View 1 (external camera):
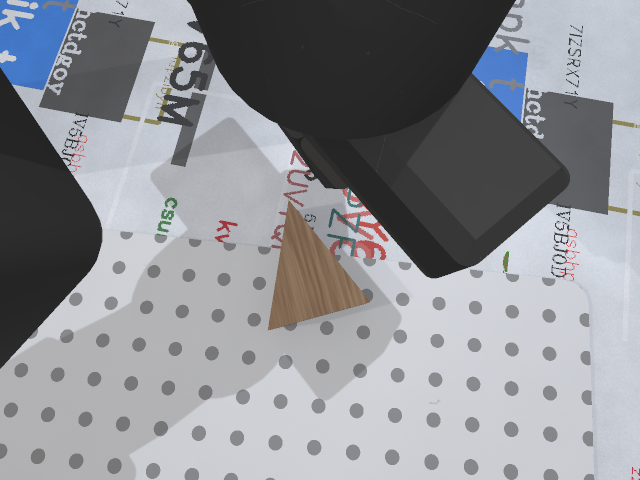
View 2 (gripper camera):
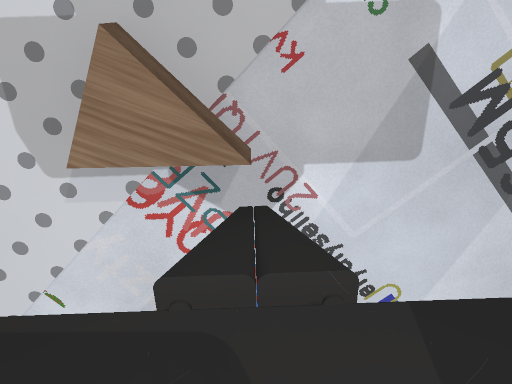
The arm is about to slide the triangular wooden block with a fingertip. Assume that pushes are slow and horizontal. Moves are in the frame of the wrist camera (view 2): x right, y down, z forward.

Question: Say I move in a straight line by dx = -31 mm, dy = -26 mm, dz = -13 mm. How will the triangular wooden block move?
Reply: It slides along with almost no turn.

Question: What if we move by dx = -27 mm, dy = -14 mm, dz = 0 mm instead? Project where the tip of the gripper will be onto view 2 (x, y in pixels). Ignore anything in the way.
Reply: (180, 190)

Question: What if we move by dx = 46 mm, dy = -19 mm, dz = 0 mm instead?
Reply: (376, 174)
